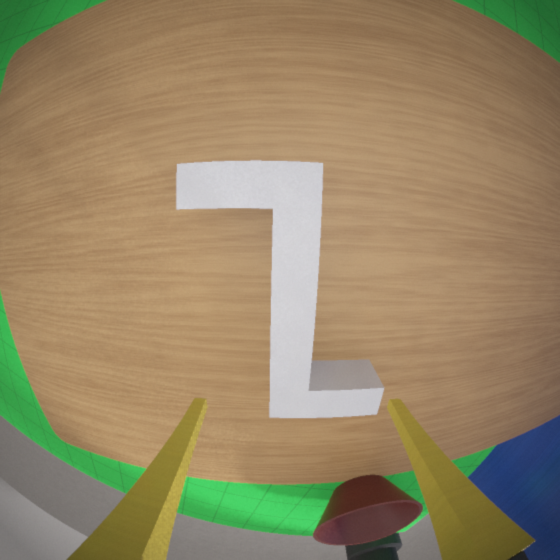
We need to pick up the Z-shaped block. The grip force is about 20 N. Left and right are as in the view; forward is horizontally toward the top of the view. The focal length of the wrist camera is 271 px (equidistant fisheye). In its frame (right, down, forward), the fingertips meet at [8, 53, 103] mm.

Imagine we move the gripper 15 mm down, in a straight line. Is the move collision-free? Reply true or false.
true

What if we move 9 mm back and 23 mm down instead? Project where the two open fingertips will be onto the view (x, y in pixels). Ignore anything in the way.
[219, 386] and [370, 388]

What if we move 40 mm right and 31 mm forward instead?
[305, 340] and [478, 334]

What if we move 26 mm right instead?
[267, 405] and [436, 395]

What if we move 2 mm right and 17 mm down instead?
[219, 380] and [381, 381]
